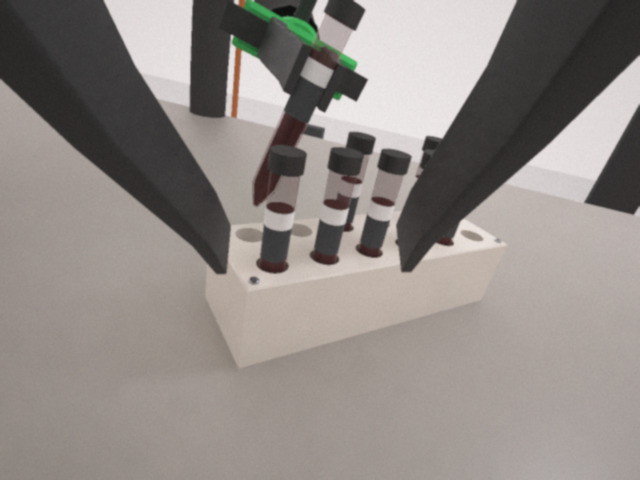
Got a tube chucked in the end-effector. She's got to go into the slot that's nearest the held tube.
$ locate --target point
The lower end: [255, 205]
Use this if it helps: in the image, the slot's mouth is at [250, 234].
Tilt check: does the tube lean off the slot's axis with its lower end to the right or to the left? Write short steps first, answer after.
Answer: Lower end at [255, 205]
50 mm back along its center line: [291, 127]
If it were straight, that would be at [264, 118]
The difference has a component of 27.6 px to the right
At about 1.93 px/mm, that's 27.6 / 1.93 = 14.3 mm
Its back end leans asin(14.3 / 50) = 17° that way, so its lower end points to the left
Answer: Left
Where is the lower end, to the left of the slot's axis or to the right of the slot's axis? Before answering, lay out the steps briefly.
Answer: Lower end at [255, 205], slot at [250, 234]
Gap along the axis ≈ 18.8 mm
Pushed straight in, it lands at [252, 233]
Its miss has a component of 1.8 px to the right
Scale that way ≈ 1.68 px/mm
Offset = 1.8 / 1.68 = 1.1 mm
Answer: Right
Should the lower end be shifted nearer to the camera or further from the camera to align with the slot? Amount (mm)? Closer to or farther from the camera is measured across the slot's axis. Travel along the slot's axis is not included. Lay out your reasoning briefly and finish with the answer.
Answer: Lower end at [255, 205], slot at [250, 234]
Gap along the axis ≈ 18.8 mm
Pushed straight in, it lands at [252, 233]
Its miss has a component of 1.3 px further from the camera
Scale that way ≈ 0.79 px/mm
Offset = 1.3 / 0.79 = 1.6 mm
Answer: 1.6 mm nearer
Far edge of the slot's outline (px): [251, 227]
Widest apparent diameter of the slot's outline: 30 px
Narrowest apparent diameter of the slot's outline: 14 px
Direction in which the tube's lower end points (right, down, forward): [-0.46, 0.78, 0.42]
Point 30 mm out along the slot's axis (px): [255, 188]
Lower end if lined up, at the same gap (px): [253, 206]
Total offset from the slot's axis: 1.9 mm
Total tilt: 17°
